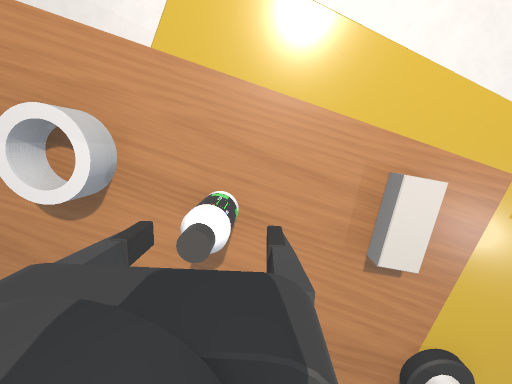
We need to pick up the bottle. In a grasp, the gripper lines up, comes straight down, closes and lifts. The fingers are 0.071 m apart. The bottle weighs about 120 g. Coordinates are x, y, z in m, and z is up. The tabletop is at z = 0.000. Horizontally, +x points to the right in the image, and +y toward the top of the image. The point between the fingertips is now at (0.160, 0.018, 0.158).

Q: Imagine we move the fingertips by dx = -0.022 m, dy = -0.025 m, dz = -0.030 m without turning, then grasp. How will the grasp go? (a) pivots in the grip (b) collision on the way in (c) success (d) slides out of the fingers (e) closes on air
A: e

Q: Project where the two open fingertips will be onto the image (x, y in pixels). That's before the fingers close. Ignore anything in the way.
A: (145, 249) and (236, 253)
